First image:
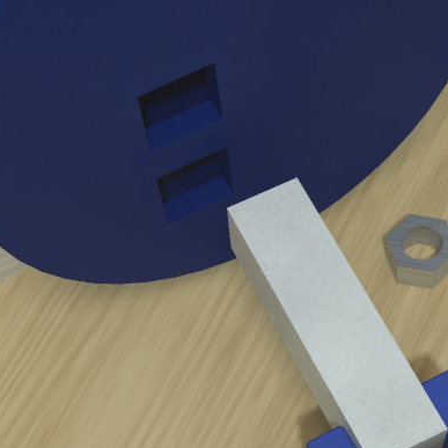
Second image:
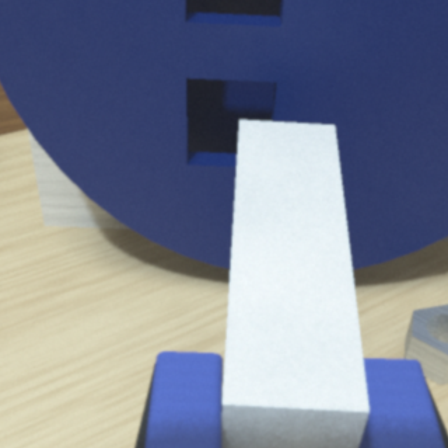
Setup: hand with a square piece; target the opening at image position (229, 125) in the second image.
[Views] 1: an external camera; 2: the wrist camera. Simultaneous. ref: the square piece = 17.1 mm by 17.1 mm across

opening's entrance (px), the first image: [196, 186]
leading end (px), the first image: [263, 213]
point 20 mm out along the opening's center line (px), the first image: [236, 250]
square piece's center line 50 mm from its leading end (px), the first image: [368, 396]
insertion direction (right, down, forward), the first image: [-0.47, -0.76, 0.44]
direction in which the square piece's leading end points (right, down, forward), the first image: [-0.45, -0.81, 0.37]
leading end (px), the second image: [282, 166]
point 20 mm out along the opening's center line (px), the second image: [229, 172]
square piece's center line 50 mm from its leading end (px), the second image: [286, 357]
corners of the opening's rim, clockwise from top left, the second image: [186, 78], [276, 82], [269, 168], [186, 164]
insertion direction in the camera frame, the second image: [0.00, -0.71, 0.71]
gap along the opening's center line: 13.1 mm
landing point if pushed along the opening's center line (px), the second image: [279, 136]
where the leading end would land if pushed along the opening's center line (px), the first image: [236, 172]

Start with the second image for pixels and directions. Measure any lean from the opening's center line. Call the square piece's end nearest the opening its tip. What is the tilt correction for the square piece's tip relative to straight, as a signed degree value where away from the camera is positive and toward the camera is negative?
+4.6°

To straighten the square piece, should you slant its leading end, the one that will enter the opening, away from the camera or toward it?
away

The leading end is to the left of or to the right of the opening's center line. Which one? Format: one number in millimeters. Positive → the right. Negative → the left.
9.9

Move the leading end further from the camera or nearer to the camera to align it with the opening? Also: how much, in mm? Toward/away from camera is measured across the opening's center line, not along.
nearer, 2.9 mm

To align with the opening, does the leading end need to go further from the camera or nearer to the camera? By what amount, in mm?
nearer, 2.9 mm

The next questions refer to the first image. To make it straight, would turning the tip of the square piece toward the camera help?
No
